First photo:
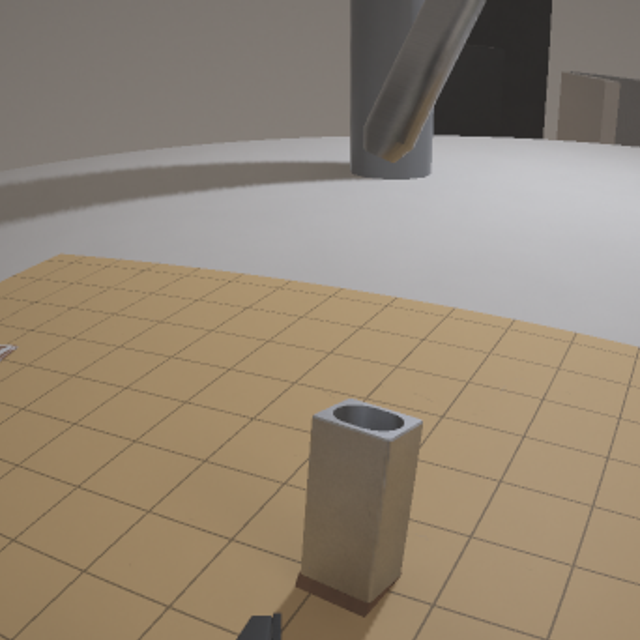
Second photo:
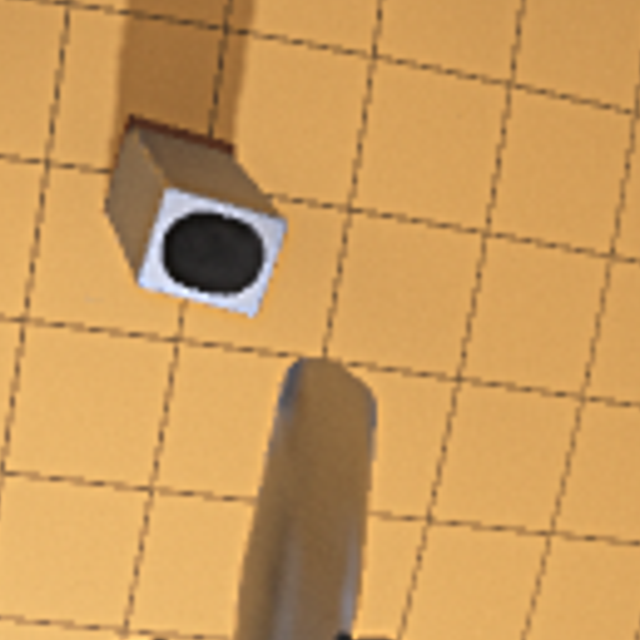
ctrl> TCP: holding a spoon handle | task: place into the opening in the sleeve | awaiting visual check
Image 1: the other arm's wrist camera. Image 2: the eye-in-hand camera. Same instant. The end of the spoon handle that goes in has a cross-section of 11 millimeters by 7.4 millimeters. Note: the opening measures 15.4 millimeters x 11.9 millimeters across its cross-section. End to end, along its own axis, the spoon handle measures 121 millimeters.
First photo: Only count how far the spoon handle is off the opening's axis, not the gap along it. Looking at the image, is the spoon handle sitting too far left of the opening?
Yes
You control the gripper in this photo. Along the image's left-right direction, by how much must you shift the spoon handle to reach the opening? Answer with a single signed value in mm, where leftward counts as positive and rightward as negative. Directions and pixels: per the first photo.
-3 mm
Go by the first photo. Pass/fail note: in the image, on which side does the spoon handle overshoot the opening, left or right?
Left
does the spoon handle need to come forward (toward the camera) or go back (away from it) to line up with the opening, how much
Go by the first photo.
back, 2 mm
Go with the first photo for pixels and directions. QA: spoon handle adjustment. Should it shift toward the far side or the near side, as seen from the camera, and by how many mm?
Far side, 2 mm
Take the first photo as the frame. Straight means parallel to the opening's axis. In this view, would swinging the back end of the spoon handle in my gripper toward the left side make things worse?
No
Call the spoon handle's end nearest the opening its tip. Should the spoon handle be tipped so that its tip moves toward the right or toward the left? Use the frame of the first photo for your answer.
Its tip should move toward the right.
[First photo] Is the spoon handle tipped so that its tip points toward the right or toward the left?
Its tip points toward the left.
